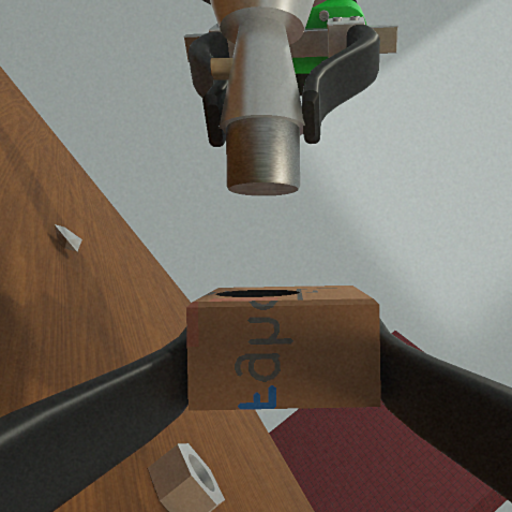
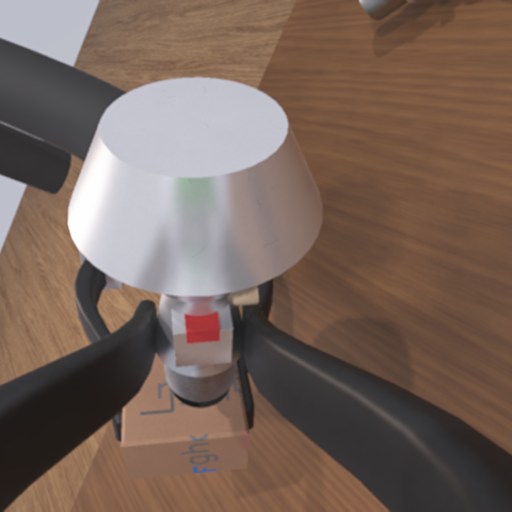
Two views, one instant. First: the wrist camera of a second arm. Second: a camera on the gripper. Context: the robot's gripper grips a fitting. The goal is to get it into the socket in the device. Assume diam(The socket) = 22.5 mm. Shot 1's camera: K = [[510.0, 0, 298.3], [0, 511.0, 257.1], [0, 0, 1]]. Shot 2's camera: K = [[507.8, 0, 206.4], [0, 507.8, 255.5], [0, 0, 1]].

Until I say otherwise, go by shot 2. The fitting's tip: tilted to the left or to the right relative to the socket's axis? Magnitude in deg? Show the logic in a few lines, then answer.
Tip at x=200, y=371
50 mm back along its center line: x=197, y=259
If it were straight, that would be at x=197, y=248
The difference has a component of 0.0 px to the right
At about 4.08 px/mm, that's 0.0 / 4.08 = 0.0 mm
Its back end leans asin(0.0 / 50) = 0° that way
=> 0°
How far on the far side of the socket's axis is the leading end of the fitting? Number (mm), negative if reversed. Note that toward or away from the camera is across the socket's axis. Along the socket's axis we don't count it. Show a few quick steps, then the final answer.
Shot 2: tip at x=200, y=371, socket at x=200, y=381
Shot 1: tip at x=263, y=189, socket at x=257, y=293
Let g be the gap along the axis, d the offset away from shot 2's camera, and s the offset to the right in shot 2
s ≈ 0.0 mm
In shot 2 it looks 3.2 mm out along the axis: 0.58 g + 0.82 d = 3.2
In shot 1 it looks 30.9 mm out along the axis: 1.0 g - 0.09 d + 0.01 s = 30.9
Solving: g = 29.4 mm, d = -16.9 mm
=> -16.9
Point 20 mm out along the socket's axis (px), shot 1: x=256, y=218
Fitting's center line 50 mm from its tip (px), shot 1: x=262, y=27
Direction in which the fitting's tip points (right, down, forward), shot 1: [0.01, 1.00, -0.06]
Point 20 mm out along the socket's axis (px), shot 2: x=199, y=347
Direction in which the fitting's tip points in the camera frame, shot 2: [0.01, 0.70, 0.71]
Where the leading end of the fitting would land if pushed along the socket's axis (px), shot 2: x=201, y=422
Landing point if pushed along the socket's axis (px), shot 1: x=265, y=288
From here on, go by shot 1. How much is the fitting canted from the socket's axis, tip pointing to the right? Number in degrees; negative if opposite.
-1
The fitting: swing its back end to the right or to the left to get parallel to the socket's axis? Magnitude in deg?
Left, 1°
